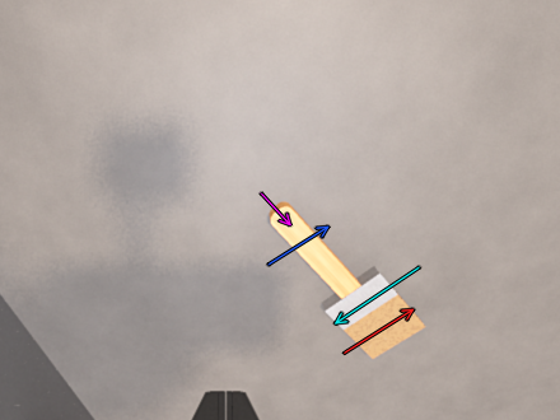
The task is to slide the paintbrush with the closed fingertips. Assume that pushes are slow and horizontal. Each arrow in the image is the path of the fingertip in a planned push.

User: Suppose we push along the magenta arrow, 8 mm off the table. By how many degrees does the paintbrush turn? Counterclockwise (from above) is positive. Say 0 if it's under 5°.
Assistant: 0
